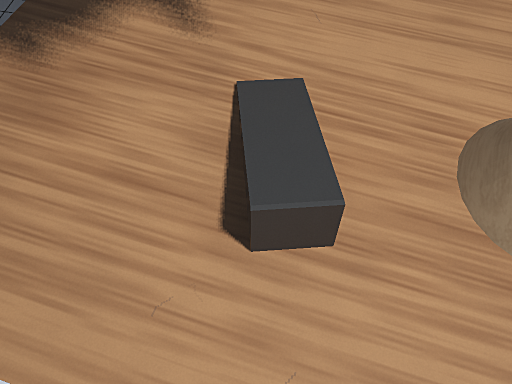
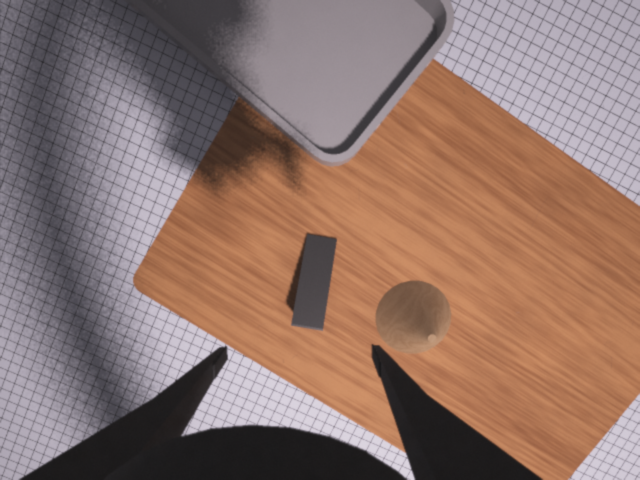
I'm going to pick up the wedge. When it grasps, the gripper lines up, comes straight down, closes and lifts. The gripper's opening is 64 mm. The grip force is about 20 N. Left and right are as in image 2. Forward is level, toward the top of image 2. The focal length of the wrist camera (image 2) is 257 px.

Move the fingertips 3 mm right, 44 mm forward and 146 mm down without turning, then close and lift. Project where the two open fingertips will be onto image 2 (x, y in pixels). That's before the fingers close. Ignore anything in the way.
(281, 231) and (346, 230)

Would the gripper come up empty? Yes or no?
Yes

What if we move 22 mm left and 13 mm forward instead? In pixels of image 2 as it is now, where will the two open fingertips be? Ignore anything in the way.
(176, 324) and (321, 322)

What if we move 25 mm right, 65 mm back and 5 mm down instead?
(286, 471) and (417, 469)

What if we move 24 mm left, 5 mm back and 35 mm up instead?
(111, 426) and (316, 423)

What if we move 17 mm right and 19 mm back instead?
(266, 391) and (408, 389)

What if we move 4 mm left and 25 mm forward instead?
(215, 298) and (362, 296)

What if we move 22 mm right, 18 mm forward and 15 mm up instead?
(269, 329) and (437, 327)

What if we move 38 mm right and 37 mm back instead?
(312, 429) and (451, 427)
